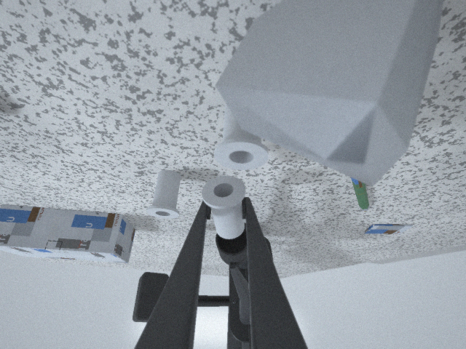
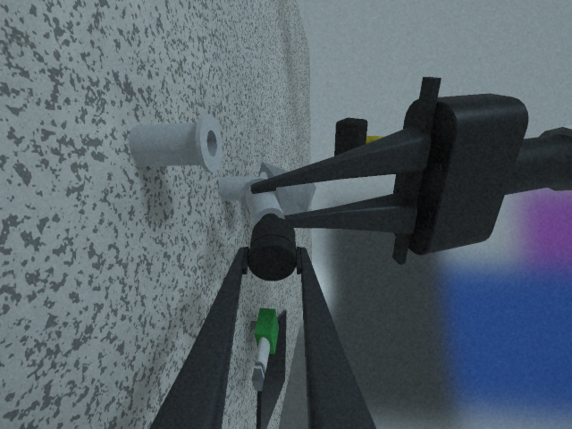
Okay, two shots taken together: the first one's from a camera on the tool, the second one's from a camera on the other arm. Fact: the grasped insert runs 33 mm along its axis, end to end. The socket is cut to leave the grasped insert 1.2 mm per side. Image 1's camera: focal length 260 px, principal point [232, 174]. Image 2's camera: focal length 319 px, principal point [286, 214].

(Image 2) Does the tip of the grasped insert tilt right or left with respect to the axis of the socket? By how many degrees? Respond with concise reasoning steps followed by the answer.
Tip at [269, 221]
30 mm back along its center line: [259, 196]
If it were straight, that would be at [271, 196]
The difference has a component of 11.9 px left
At about 1.56 px/mm, that's 11.9 / 1.56 = 7.6 mm
Its back end leans asin(7.6 / 30) = 15° that way, so its tip points right
Final answer: 15° right
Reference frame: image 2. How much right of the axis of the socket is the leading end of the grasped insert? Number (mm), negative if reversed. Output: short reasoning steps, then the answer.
Tip at [269, 221], socket at [273, 234]
Gap along the axis ≈ 12.2 mm
Pushed straight in, it lands at [268, 233]
Its miss has a component of 5.2 px left
Scale that way ≈ 1.88 px/mm
Offset = 5.2 / 1.88 = 2.8 mm
Final answer: -2.8
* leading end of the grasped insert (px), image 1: [230, 227]
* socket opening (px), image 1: [232, 238]
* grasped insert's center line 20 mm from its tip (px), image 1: [226, 205]
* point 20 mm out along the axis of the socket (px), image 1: [230, 226]
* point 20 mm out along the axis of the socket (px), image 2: [274, 215]
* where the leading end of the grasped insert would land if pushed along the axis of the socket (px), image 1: [231, 234]
